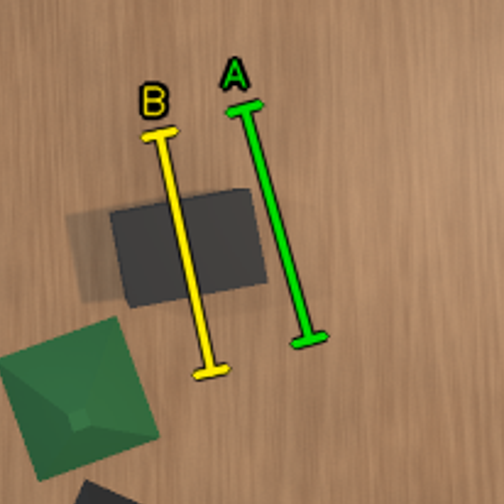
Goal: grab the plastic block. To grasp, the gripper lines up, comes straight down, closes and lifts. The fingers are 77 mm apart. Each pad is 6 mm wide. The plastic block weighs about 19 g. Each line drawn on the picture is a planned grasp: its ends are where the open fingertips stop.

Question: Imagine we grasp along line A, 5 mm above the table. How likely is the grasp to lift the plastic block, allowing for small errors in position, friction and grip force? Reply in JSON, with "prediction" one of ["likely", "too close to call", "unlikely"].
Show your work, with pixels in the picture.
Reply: Open fingertips: [244, 108] and [309, 340]
Way in: clear.
Between the pads: nothing. They close 5 mm to the side of it.
Answer: {"prediction": "unlikely"}
